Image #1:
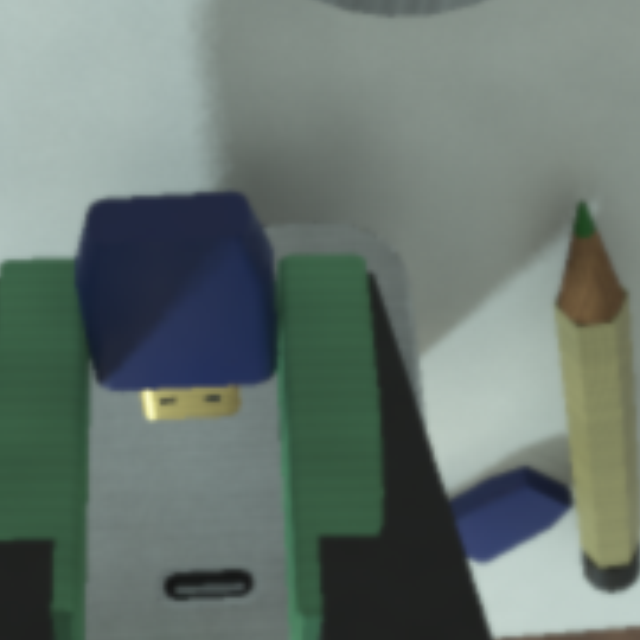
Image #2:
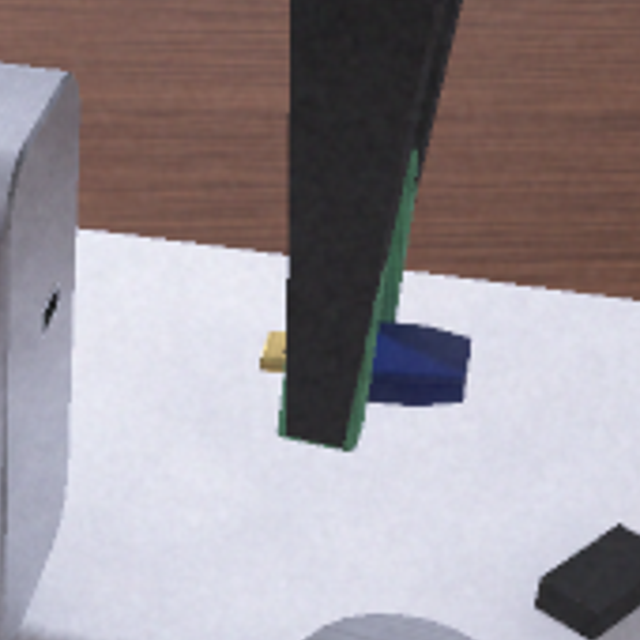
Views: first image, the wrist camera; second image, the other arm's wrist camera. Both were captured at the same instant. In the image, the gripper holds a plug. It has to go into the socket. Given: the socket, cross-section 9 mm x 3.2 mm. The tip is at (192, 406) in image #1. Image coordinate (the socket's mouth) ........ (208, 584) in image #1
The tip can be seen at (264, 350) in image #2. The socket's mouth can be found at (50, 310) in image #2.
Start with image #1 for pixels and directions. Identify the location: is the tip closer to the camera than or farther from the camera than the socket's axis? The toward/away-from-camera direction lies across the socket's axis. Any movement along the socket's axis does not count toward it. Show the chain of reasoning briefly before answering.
Image #1: tip at (192, 406), socket at (208, 584)
Image #2: tip at (264, 350), socket at (50, 310)
Let g be the gap along the axis, d the offset away from image #1's camera, and s the offset to the right in image #1
s ≈ 1.0 mm
In image #1 it looks 15.0 mm out along the axis: 0.48 g + 0.88 d - 0.01 s = 15.0
In image #2 it looks 29.2 mm out along the axis: 0.98 g + 0.12 d - 0.15 s = 29.2
Solving: g = 29.9 mm, d = 0.8 mm
Final answer: Farther

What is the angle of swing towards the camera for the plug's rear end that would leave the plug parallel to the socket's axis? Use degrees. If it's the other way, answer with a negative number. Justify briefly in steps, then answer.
If it were straight, the plug would be seen about 35° from end-on
It's seen about 30° from end-on
Its rear end leans 35 - 30 = 5° closer to the camera, so its tip points farther from the camera
Final answer: -5

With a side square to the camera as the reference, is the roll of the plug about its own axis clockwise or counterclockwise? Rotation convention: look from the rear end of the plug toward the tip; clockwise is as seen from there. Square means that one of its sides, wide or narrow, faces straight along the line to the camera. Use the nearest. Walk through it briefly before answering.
Across its tip, its midline runs from (143, 409) to (240, 404)
Square to the camera, that would run from (144, 413) to (240, 400)
So it's rolled about 5° clockwise
Final answer: Clockwise
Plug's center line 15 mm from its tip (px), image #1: (179, 308)
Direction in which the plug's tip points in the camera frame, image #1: [0.09, 0.53, 0.84]
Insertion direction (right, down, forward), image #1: [0.11, 0.59, 0.80]
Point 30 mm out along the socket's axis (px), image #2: (267, 342)
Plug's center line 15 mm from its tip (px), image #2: (376, 361)
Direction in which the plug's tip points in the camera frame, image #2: [-0.97, -0.11, 0.20]
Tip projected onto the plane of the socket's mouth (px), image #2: (48, 318)
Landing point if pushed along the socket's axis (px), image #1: (217, 577)
